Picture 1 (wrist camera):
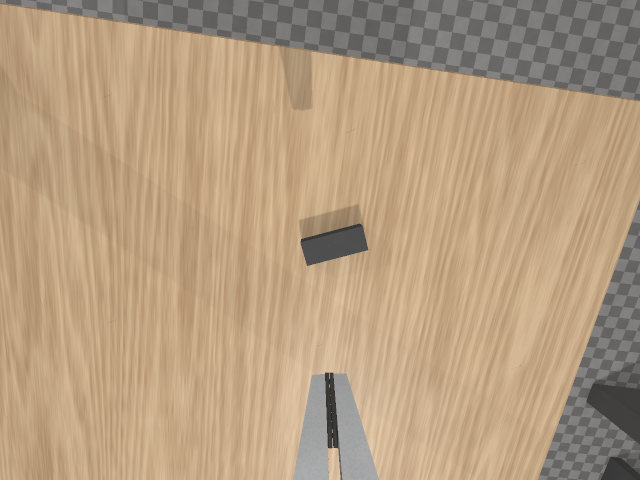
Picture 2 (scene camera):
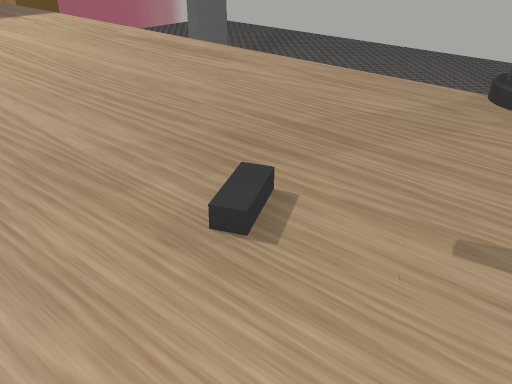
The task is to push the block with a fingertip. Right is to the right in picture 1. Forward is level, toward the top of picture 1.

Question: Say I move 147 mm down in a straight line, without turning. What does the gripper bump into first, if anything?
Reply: The table
